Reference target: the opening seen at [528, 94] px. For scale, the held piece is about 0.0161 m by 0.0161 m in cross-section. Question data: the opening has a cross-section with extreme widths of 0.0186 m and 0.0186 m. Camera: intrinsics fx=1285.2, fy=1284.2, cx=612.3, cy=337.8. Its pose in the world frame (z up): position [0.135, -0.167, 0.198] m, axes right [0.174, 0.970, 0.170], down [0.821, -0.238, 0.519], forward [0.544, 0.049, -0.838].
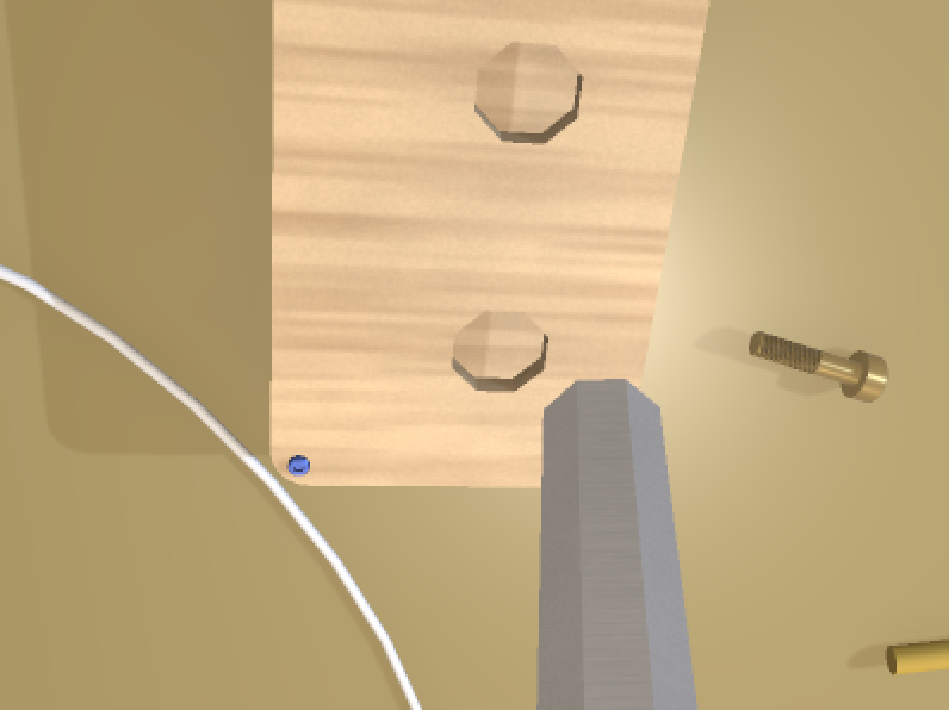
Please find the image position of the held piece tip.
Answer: (601, 428)

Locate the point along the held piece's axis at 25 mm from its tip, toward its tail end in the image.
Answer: (607, 542)

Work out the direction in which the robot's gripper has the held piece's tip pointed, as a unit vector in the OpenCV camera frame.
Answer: [-0.04, -0.50, 0.87]

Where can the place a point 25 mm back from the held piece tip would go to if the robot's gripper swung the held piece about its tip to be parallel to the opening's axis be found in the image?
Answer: (634, 546)

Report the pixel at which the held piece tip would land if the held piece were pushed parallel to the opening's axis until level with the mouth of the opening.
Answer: (539, 206)

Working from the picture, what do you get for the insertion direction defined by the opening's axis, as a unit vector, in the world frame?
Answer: [0.00, 0.00, -1.00]

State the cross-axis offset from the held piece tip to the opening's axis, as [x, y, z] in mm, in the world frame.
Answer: [-21.9, 2.7, 0.0]

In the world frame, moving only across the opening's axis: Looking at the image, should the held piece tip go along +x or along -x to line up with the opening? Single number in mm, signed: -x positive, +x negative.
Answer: 22

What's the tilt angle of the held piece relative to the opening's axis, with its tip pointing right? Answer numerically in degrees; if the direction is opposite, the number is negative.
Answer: 7

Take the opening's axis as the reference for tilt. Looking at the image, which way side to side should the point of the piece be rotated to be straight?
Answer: Left

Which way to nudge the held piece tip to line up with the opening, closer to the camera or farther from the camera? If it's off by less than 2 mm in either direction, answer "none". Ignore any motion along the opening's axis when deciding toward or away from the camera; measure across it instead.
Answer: closer

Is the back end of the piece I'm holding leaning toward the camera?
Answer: Yes.
